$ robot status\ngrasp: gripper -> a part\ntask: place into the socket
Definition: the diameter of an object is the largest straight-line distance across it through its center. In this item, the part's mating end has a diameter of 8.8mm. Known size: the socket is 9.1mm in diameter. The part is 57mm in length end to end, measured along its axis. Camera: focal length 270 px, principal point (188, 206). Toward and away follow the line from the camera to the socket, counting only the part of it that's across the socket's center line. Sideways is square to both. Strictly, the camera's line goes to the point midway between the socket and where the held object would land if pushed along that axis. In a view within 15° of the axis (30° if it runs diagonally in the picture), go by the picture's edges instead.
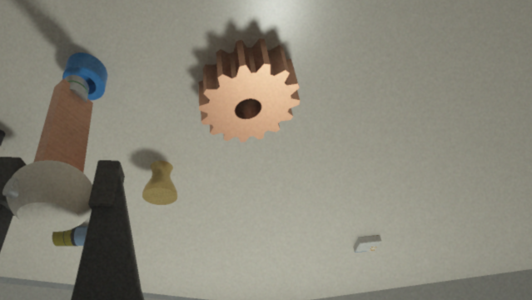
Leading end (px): (76, 85)
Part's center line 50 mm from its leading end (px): (53, 195)
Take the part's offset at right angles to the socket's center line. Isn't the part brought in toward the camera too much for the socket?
Yes
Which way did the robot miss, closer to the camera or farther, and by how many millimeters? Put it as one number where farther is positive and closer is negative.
-4.9 mm
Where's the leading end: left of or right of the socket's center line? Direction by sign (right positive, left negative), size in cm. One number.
-0.25
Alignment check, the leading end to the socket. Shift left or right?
Right
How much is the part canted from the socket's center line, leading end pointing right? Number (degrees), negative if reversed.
-2
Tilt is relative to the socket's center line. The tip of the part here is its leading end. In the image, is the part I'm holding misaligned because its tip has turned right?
No
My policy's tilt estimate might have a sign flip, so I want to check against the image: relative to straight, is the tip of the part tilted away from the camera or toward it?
The tip is tilted away from the camera.
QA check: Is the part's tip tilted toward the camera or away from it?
The tip is tilted 8° away from the camera.
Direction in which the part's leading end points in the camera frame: [-0.11, -0.83, 0.54]
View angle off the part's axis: 35°
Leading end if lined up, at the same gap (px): (80, 97)
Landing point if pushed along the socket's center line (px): (80, 72)
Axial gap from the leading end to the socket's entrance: 0.73 cm
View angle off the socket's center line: 42°
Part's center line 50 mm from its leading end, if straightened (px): (42, 206)
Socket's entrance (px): (84, 85)
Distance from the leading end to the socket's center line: 0.55 cm
